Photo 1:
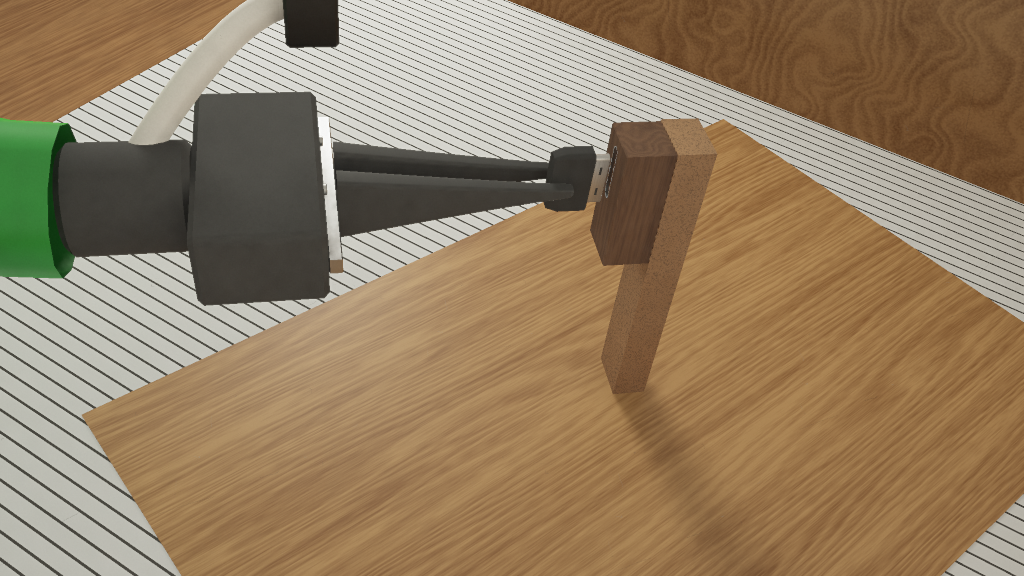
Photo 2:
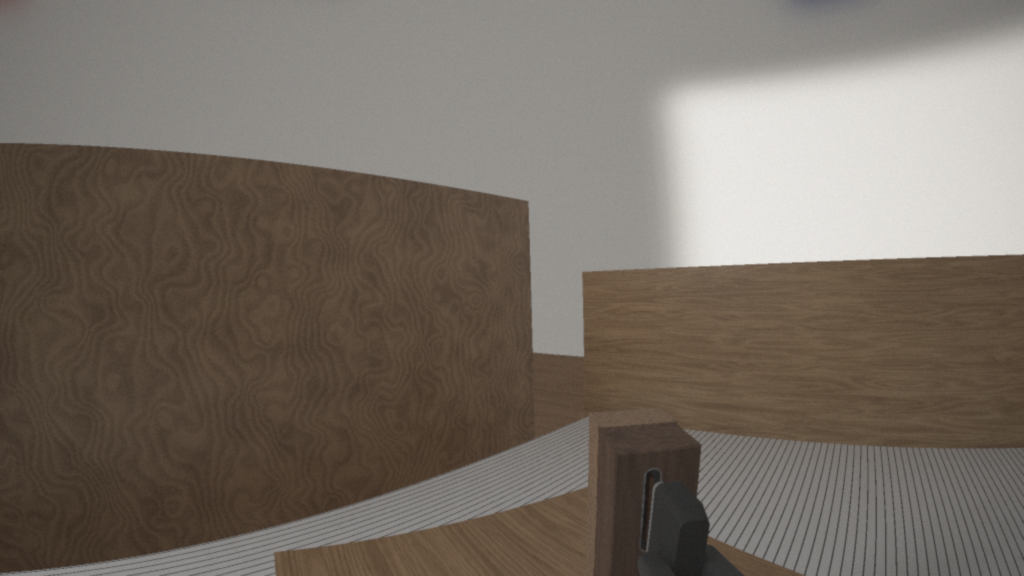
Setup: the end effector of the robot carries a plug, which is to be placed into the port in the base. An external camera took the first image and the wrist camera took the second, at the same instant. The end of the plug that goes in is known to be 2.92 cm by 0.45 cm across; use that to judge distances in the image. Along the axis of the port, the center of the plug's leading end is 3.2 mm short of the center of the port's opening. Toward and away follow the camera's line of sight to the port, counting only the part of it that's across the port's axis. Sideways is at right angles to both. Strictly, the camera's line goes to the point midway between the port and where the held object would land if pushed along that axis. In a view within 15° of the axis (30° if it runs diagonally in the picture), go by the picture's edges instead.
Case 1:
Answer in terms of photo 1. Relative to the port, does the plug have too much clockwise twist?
Yes.
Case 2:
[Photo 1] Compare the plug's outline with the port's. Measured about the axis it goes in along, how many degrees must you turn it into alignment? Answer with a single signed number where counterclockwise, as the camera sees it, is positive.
+2 degrees
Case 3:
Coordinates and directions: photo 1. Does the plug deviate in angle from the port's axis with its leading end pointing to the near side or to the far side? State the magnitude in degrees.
1° to the far side
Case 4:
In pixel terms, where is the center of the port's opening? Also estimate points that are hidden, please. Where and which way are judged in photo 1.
[611, 172]
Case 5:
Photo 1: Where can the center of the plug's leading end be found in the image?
[604, 178]
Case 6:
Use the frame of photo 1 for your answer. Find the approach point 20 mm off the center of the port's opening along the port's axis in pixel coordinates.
[571, 173]
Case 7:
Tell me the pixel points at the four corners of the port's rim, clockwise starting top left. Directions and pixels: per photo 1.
[614, 145], [617, 151], [607, 198], [604, 192]
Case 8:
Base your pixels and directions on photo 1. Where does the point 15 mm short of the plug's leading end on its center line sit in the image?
[574, 179]
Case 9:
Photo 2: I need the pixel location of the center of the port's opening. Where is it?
[650, 512]
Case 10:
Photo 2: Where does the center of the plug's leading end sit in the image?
[655, 523]
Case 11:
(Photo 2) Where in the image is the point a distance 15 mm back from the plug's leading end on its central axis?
[671, 547]
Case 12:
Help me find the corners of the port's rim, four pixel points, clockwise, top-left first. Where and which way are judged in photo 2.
[645, 471], [660, 469], [654, 549], [640, 550]
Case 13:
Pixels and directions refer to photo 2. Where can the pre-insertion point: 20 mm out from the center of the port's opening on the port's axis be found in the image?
[670, 544]
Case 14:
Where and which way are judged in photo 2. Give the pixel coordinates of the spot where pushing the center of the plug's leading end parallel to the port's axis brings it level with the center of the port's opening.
[653, 519]
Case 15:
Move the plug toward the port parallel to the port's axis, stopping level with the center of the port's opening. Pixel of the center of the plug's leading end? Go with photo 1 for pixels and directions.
[610, 177]
